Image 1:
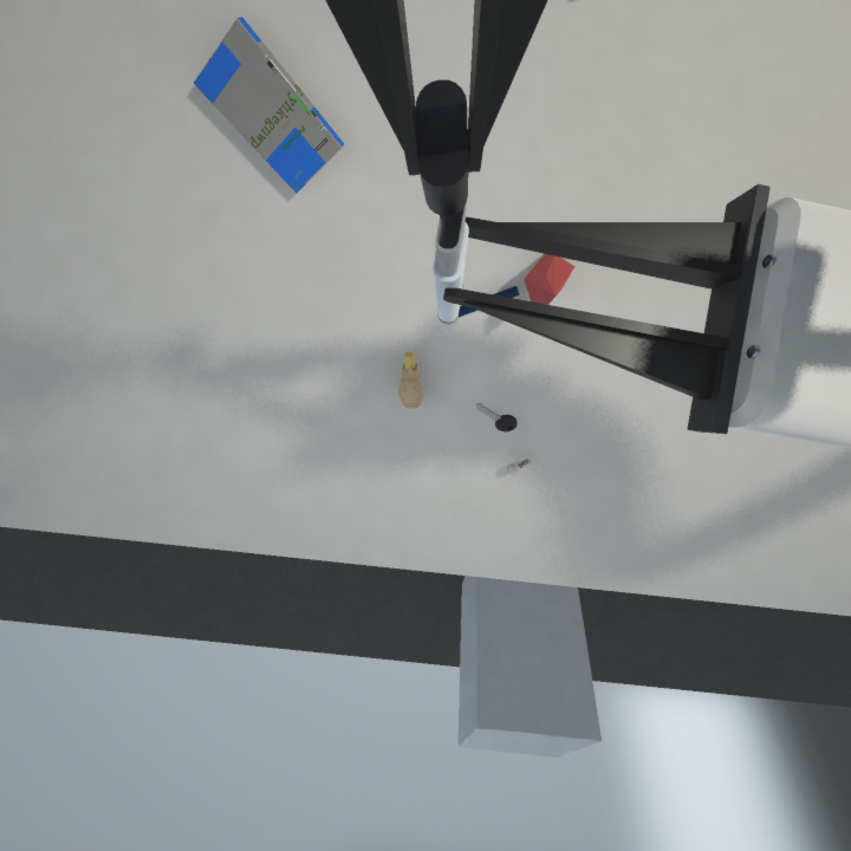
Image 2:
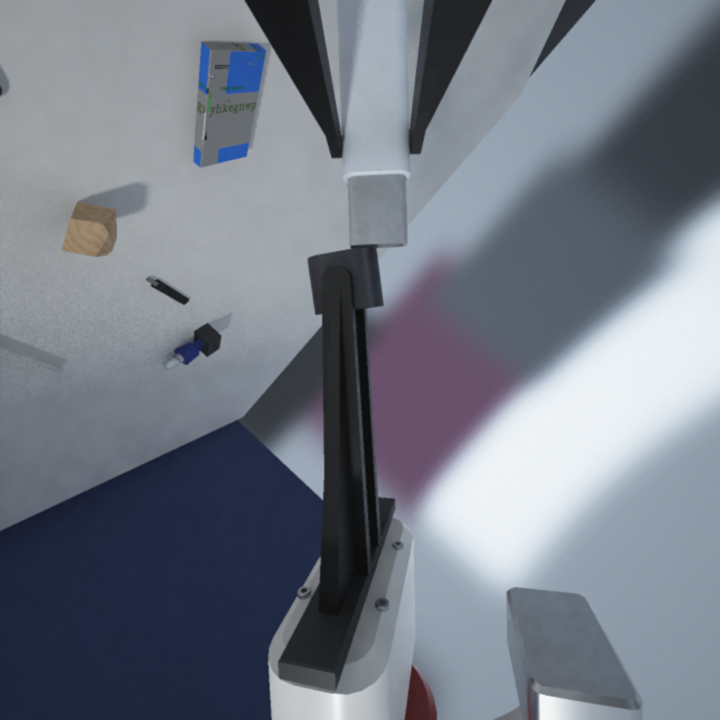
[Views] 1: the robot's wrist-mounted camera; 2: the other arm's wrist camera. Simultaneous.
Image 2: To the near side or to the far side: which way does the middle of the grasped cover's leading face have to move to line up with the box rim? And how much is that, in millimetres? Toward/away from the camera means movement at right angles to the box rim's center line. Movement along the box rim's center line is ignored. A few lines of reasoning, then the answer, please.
Image 2: leading end at [341, 253], box rim at [378, 246]
Image 1: leading end at [445, 171], box rim at [451, 219]
Let g be the gap along the axis, d the offset away from image 2's camera, and s the offset to the right in image 2
s ≈ -13.5 mm
In image 2 it looks 2.2 mm out along the axis: 0.98 g + 0.2 d + 0.01 s = 2.2
In image 1 it looks -1.9 mm across the axis (right is positive): -0.98 d - 0.21 s = -1.9
Solving: g = 1.4 mm, d = 4.8 mm
Answer: Near side, 4.8 mm
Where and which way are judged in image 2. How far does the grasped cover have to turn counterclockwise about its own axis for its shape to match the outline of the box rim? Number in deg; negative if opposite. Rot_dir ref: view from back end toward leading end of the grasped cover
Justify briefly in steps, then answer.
Across its leading end, its midline runs from [308, 259] to [376, 247]
Matched to the box rim, that would run from [306, 258] to [376, 248]
So it's rolled about 12° counterclockwise
Answer: -12
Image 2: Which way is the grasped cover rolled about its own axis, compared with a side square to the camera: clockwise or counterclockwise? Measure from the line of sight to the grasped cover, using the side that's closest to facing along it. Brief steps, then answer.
Across its leading end, its midline runs from [308, 259] to [376, 247]
Square to the camera, that would run from [306, 258] to [376, 249]
So it's rolled about 16° counterclockwise
Answer: Counterclockwise
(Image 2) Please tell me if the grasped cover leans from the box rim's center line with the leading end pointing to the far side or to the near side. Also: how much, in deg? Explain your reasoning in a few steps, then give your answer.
If it were straight, the grasped cover would be seen about 79° from end-on
It's seen about 80° from end-on
Its back end leans 80 - 79 = 1° to the far side, so its leading end points to the near side
Answer: Near side, 1°
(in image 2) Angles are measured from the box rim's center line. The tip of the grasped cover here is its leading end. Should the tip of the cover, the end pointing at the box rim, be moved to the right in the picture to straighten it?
Yes
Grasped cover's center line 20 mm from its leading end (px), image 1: [442, 135]
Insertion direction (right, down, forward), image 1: [0.04, 0.01, 1.00]
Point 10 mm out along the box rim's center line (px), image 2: [379, 274]
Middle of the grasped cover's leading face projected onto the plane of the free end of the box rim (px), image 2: [341, 249]
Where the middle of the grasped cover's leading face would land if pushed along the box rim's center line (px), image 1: [445, 174]
